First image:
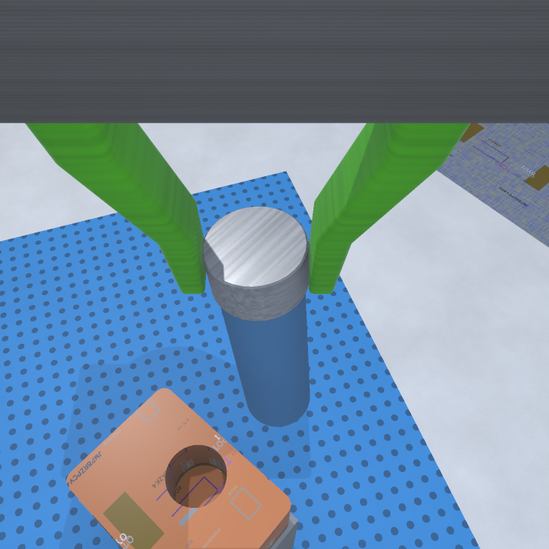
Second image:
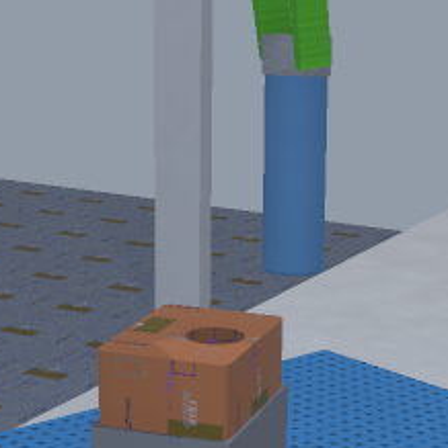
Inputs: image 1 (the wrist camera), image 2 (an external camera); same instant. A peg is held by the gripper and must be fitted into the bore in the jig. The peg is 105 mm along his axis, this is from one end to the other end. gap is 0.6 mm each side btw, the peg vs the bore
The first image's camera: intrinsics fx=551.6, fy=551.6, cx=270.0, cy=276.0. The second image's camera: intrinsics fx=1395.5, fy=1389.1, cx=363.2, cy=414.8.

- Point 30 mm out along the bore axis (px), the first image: (188, 455)
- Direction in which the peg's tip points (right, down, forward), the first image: [0.08, 0.59, 0.80]
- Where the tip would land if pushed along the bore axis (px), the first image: (277, 429)
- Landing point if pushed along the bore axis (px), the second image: (290, 353)
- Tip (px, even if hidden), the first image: (278, 397)
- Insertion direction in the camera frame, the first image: [0.00, 0.58, 0.82]
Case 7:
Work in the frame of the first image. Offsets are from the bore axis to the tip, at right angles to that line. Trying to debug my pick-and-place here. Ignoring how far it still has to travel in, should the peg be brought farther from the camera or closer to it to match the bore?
Closer
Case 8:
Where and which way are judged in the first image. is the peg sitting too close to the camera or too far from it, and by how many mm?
too far from the camera, 14.8 mm
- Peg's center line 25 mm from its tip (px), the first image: (274, 371)
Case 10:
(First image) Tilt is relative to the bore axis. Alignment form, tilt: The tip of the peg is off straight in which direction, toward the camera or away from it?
The tip is off straight by 2° toward the camera.
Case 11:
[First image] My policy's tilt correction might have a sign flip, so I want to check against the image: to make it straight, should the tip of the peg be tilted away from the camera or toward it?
The tip should be tilted away from the camera.
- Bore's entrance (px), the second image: (215, 335)
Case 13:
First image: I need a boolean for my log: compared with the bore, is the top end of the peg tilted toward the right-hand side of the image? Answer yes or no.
no
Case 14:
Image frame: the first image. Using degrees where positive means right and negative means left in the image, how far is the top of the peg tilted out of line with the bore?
-4°
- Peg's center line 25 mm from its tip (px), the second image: (293, 217)
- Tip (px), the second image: (293, 272)
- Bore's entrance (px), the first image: (196, 475)
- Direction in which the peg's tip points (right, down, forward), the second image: [-0.03, 0.96, 0.26]
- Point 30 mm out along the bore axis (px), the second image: (215, 275)
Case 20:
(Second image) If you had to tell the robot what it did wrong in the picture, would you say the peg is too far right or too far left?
I'd say it's too far right.
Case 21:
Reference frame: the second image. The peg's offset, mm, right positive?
35.8 mm
